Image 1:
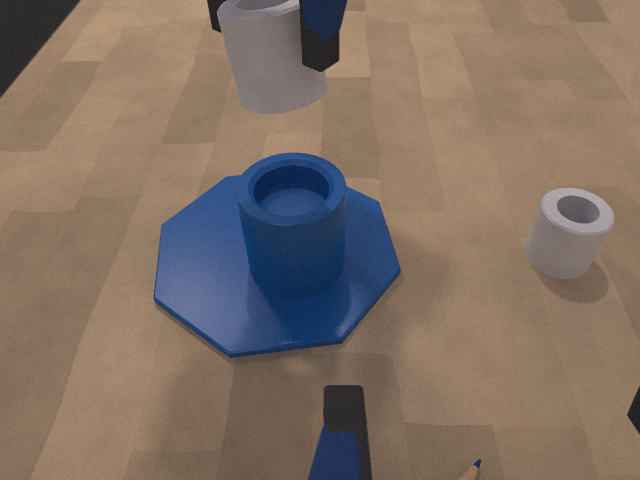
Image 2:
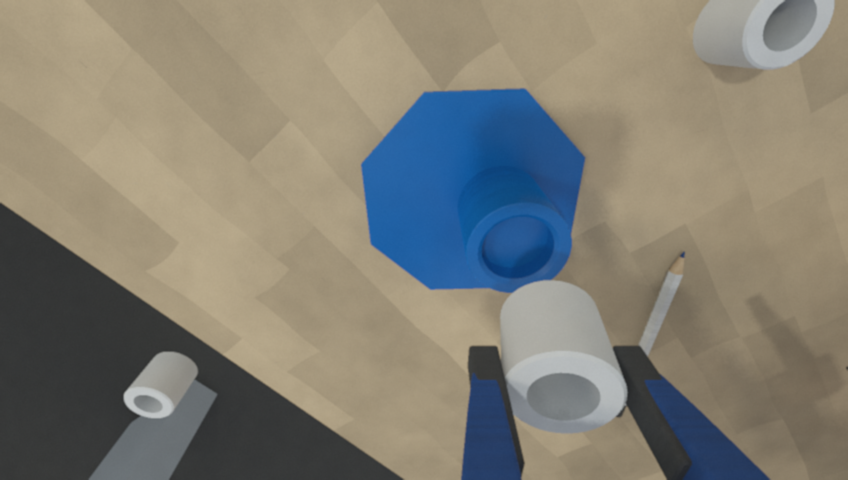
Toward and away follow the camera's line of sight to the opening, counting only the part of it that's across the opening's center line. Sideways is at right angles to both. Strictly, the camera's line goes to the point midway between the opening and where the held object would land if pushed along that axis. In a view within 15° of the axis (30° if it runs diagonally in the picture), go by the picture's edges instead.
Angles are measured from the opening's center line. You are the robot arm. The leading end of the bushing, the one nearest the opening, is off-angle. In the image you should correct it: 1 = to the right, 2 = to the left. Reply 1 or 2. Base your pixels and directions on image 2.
2
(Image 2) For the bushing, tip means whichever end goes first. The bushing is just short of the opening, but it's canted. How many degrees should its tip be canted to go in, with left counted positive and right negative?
+8°
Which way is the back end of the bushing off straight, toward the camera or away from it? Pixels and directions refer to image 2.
Toward the camera, by 5°.
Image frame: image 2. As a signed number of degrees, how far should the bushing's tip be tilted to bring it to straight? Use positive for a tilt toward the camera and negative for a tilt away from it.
+5°
